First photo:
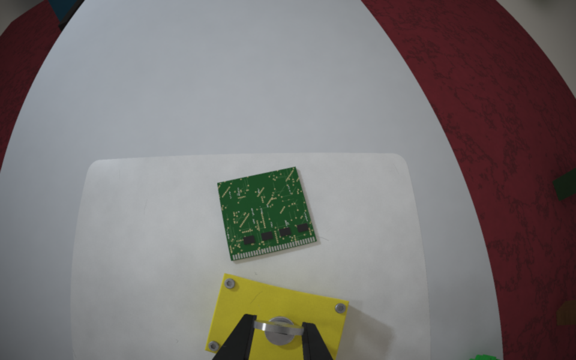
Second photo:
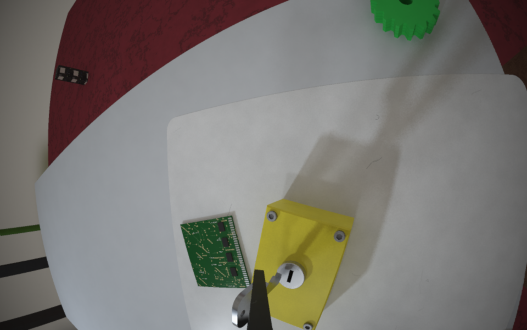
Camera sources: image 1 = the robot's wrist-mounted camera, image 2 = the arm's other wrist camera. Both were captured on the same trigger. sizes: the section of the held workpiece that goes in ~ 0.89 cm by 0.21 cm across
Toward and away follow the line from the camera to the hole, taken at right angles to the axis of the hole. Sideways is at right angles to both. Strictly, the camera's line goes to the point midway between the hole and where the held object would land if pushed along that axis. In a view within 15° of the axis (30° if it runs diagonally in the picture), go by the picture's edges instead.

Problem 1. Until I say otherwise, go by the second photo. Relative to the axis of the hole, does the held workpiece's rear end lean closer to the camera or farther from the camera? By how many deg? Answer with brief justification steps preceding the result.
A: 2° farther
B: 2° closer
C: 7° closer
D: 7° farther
Tip at [279, 275]
30 mm back along its center line: [252, 300]
If it were straight, that would be at [258, 298]
The difference has a component of 5.4 px farther from the camera
At about 1.37 px/mm, that's 5.4 / 1.37 = 3.9 mm
Its rear end leans asin(3.9 / 30) = 7° that way, so its tip points closer to the camera
Answer: D

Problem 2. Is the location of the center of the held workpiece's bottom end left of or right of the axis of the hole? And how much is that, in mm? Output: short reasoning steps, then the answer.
Tip at [279, 275], hole at [290, 276]
Gap along the axis ≈ 3.3 mm
Pushed straight in, it lands at [281, 273]
Its miss has a component of 8.4 px left
Scale that way ≈ 1.55 px/mm
Offset = 8.4 / 1.55 = 5.4 mm
Answer: 5.4 mm left

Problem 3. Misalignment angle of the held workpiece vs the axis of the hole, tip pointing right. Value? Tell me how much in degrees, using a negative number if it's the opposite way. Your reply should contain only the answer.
3
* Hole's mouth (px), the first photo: [280, 331]
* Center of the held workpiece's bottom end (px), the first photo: [282, 323]
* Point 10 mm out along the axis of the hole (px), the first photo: [280, 334]
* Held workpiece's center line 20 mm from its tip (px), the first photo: [280, 325]
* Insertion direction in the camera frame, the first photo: [-0.06, 0.39, 0.92]
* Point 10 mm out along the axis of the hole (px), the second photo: [284, 283]
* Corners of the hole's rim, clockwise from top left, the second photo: [289, 269], [293, 271], [290, 283], [286, 281]
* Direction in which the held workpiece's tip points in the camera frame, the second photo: [0.53, -0.09, 0.85]
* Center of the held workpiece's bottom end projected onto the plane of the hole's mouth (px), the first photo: [282, 322]
